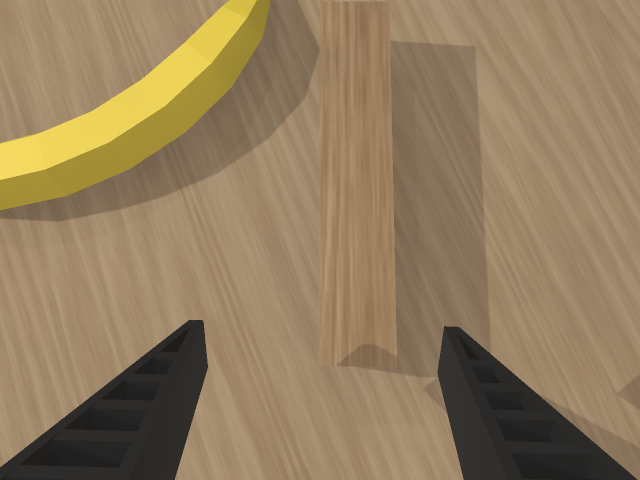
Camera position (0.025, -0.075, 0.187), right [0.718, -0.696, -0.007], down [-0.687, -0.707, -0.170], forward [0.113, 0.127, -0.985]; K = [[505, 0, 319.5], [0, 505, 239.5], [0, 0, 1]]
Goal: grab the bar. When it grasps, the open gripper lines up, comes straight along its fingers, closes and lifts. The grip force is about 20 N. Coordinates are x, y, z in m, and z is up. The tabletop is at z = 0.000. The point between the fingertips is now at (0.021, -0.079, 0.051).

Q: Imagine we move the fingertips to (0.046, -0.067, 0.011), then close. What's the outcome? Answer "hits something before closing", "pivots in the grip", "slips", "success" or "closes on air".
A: success
